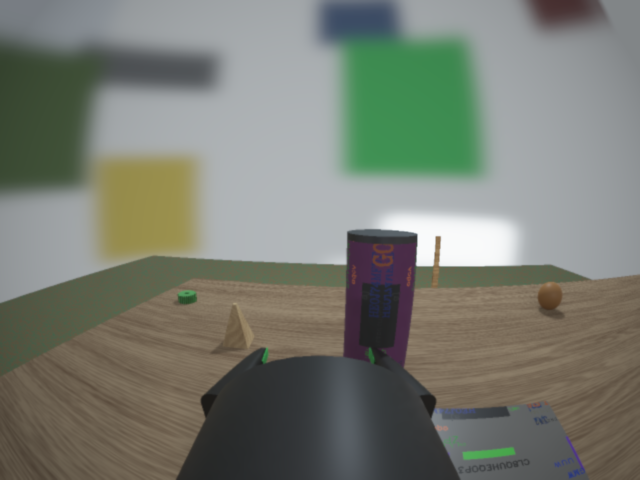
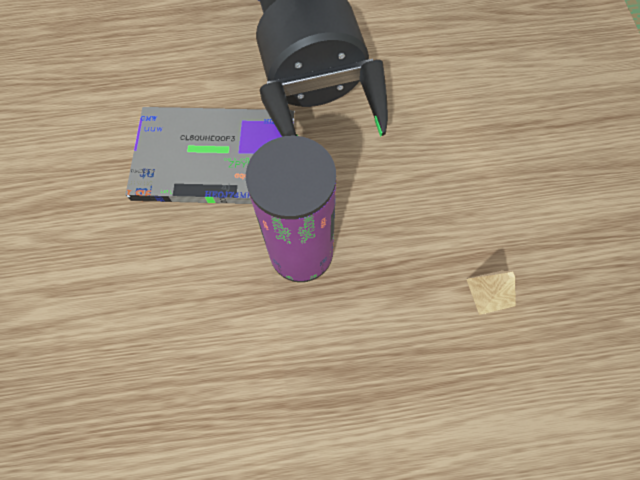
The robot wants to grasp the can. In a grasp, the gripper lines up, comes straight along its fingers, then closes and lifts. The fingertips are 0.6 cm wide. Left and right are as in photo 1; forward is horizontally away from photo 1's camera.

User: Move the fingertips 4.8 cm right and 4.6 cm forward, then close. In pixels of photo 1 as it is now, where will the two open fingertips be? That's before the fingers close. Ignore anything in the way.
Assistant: (341, 320) and (417, 316)

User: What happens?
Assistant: It's held firmly, and lifts cleanly.

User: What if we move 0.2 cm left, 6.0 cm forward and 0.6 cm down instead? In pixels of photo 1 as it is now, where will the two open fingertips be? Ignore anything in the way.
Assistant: (279, 319) and (353, 319)

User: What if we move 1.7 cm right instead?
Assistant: (296, 352) and (396, 349)

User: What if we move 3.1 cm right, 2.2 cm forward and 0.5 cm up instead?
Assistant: (319, 329) and (407, 326)

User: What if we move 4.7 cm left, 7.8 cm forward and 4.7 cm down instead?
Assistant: (238, 347) and (300, 350)
